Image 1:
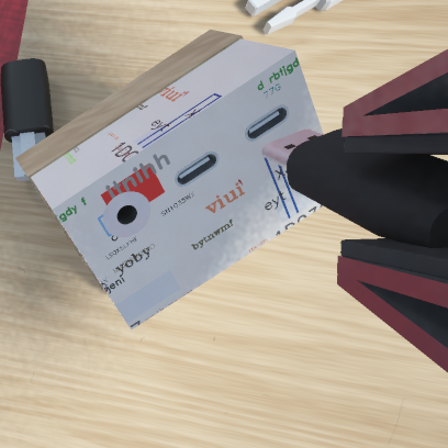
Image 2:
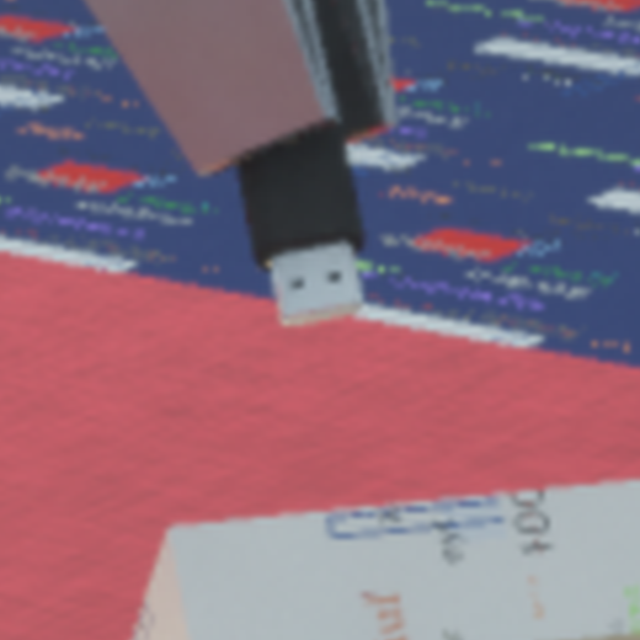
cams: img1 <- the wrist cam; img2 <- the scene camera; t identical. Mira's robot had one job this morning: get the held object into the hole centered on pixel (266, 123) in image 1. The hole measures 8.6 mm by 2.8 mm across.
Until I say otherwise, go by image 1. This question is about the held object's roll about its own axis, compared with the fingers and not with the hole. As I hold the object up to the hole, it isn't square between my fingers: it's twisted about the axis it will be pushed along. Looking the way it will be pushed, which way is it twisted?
Counterclockwise

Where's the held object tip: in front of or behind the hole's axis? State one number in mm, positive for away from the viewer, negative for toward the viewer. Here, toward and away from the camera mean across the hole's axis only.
-13

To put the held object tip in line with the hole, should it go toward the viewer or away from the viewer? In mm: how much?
Away, 13 mm

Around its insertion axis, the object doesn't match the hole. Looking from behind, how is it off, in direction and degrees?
Clockwise by 15°

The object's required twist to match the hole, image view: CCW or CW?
CCW

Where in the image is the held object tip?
(286, 143)

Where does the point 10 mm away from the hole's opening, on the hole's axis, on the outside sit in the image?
(304, 138)

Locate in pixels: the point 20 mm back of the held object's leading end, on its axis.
(407, 196)

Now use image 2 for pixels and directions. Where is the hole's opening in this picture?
(252, 559)

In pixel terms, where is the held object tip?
(322, 315)

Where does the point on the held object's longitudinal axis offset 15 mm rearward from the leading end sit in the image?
(296, 182)

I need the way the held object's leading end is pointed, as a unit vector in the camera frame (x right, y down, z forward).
[0.22, 0.89, -0.39]

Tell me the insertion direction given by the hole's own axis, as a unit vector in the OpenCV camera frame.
[0.22, 0.89, -0.39]

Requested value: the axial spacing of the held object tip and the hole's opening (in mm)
21 mm

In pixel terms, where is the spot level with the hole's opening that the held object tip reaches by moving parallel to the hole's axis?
(360, 508)

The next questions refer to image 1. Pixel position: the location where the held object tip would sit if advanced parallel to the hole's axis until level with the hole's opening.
(207, 108)

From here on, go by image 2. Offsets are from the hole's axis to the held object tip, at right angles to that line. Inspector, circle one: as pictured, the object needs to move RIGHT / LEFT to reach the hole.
Left
